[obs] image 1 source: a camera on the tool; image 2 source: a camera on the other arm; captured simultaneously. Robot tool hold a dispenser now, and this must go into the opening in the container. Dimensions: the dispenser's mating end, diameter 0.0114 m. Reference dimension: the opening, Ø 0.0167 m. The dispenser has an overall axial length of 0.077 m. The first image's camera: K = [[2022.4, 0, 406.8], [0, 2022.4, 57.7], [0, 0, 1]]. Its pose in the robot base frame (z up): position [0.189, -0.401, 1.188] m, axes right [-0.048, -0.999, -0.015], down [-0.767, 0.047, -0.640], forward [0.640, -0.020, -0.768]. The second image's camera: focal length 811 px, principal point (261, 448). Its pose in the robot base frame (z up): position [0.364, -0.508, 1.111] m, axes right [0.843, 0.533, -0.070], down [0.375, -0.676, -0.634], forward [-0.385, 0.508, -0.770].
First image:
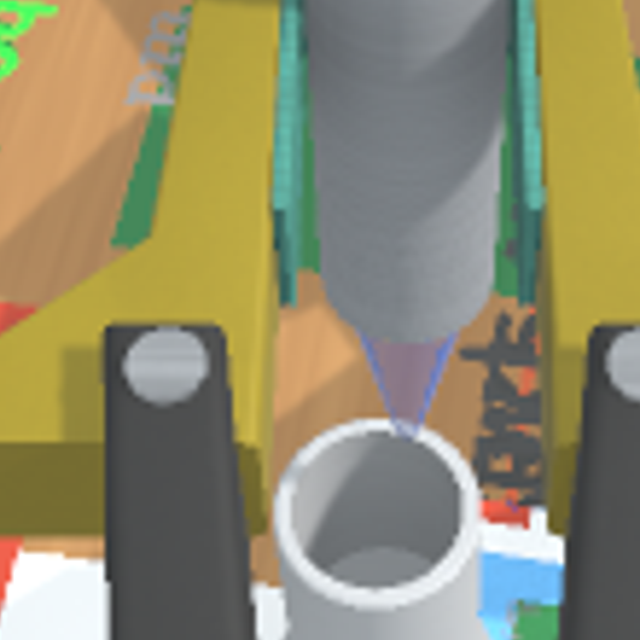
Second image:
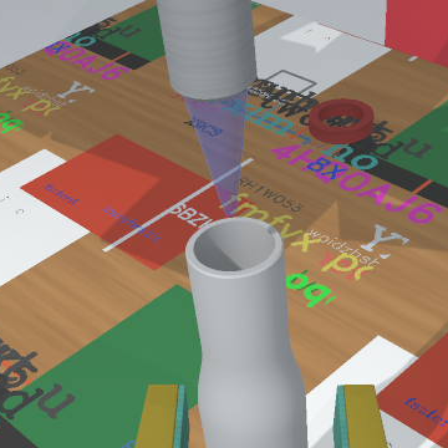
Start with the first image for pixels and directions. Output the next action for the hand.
Move the dispenser 3 mm left and 3 mm closer to the camera. Then guide it straight in.
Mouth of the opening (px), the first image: (376, 508)
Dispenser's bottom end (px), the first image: (407, 428)
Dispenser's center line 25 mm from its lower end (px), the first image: (407, 278)
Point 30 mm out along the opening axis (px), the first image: (367, 341)
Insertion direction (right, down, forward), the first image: [0.01, 0.64, 0.77]
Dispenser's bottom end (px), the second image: (230, 212)
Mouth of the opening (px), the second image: (234, 245)
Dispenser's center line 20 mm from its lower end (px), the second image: (218, 113)
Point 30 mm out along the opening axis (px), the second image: (217, 103)
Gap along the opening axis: 10 mm
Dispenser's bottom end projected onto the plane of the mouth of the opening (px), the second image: (235, 257)
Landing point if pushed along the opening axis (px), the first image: (408, 482)
